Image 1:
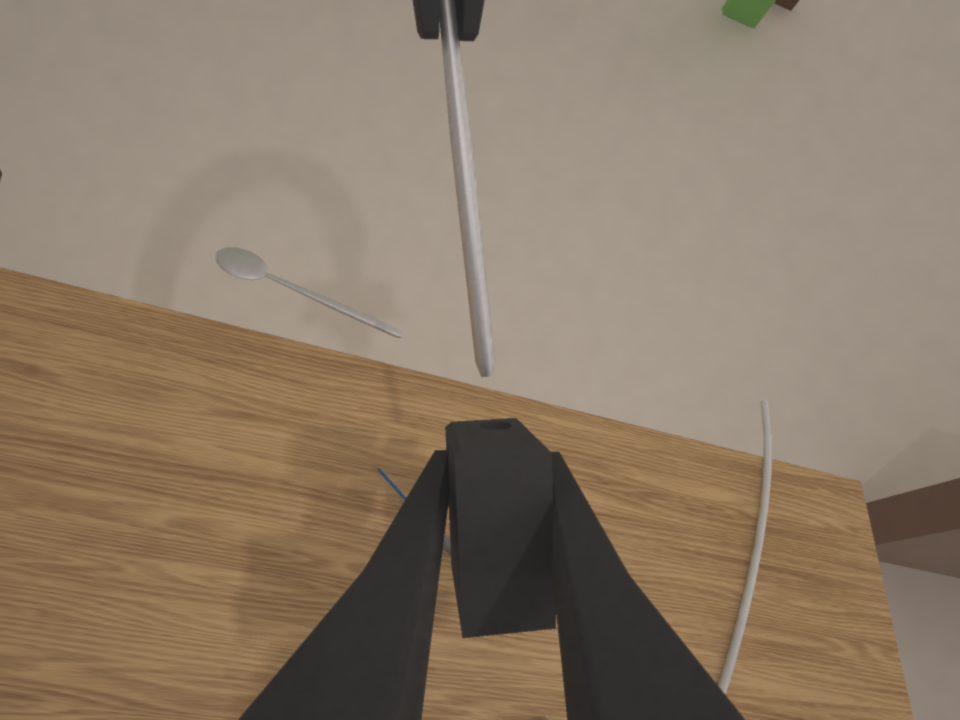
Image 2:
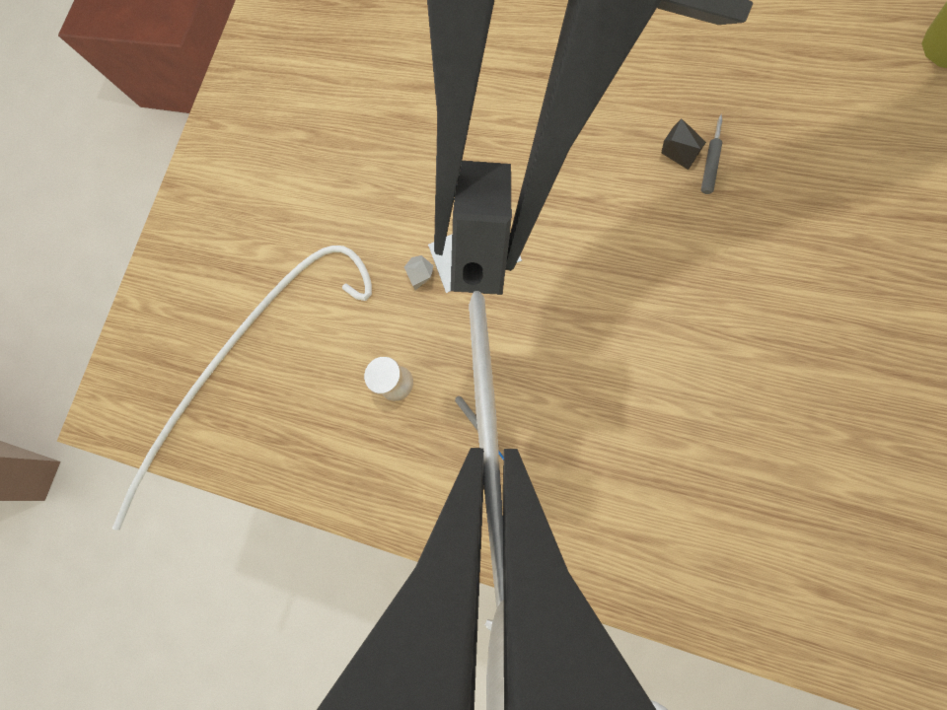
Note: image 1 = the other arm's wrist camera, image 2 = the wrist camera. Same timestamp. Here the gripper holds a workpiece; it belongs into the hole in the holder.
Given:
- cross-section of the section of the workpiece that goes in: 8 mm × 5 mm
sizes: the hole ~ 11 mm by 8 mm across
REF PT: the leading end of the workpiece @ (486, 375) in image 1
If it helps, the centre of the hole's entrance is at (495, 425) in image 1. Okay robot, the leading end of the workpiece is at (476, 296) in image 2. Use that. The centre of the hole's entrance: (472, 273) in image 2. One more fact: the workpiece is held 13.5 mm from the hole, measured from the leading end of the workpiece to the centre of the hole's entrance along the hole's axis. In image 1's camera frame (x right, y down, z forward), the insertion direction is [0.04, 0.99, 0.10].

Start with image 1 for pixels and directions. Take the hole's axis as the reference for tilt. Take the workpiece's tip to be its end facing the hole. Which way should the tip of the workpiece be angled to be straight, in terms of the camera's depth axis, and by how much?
Toward the camera, 5°

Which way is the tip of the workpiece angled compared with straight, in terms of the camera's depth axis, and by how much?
Away from the camera, 5°

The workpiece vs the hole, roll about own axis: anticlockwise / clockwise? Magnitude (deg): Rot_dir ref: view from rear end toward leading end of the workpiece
12 degrees clockwise

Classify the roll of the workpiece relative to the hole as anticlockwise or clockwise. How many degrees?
12 degrees clockwise

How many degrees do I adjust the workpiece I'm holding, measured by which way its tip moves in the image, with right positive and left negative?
-4°

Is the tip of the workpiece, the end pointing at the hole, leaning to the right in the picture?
Yes

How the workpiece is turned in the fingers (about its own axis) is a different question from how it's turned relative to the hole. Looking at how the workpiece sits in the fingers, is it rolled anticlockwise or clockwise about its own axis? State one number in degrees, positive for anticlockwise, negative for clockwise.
-15

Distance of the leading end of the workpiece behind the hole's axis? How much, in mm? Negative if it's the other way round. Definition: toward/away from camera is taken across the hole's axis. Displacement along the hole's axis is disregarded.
-0.2

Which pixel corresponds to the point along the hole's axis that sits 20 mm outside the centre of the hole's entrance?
(493, 349)

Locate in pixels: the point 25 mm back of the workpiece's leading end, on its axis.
(476, 278)

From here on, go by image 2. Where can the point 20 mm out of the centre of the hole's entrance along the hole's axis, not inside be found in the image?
(470, 306)

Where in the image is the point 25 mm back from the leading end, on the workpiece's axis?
(479, 337)

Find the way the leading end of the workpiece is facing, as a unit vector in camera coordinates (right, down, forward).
[-0.05, -0.66, 0.75]

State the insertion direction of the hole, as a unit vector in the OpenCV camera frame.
[0.04, -0.72, 0.69]

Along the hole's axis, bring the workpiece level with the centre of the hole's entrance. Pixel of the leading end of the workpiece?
(477, 274)

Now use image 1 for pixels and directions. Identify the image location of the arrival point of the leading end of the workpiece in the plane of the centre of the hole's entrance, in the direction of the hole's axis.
(488, 425)

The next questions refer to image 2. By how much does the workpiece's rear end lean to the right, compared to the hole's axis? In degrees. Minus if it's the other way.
5

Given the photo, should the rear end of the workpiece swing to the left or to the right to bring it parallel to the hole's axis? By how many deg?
5 degrees left

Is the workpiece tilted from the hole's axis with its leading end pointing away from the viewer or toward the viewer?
Away

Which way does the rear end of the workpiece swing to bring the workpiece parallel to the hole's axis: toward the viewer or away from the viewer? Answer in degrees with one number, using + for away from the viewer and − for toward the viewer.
5
